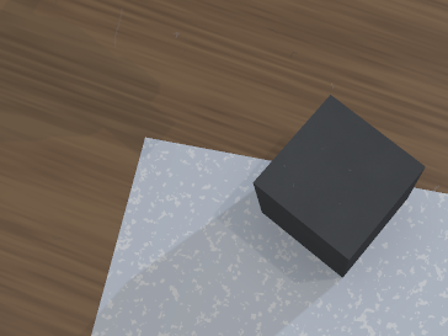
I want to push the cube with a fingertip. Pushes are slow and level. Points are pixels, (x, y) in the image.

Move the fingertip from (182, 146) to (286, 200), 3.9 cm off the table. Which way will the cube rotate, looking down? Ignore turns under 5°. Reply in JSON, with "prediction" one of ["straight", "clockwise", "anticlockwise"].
{"prediction": "anticlockwise"}
